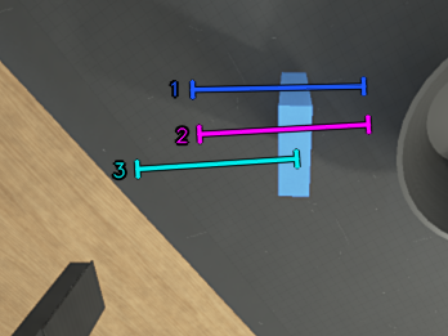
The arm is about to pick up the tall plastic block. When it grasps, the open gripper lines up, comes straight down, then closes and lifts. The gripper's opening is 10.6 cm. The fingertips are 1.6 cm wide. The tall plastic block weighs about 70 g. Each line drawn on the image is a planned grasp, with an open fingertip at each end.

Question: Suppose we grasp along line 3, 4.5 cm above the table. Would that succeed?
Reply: No.
